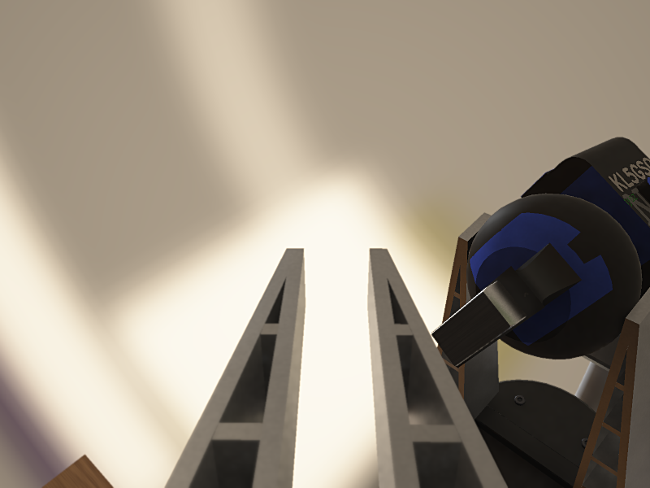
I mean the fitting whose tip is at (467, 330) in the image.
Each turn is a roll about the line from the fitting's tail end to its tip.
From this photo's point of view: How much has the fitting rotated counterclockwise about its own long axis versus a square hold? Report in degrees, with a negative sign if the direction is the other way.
-29
